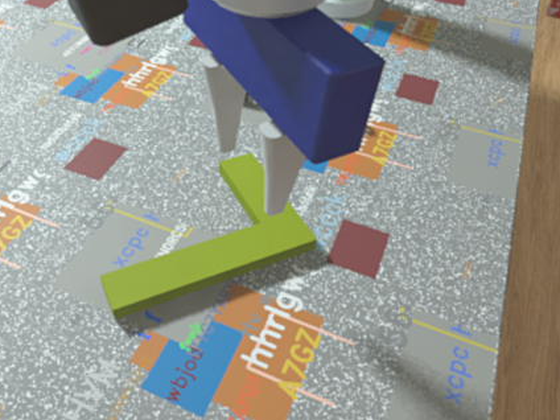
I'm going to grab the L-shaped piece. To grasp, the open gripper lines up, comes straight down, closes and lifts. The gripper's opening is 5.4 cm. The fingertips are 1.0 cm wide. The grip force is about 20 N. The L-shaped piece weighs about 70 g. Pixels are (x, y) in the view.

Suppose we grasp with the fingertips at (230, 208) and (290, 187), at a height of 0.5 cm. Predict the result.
It's held firmly, and lifts cleanly.
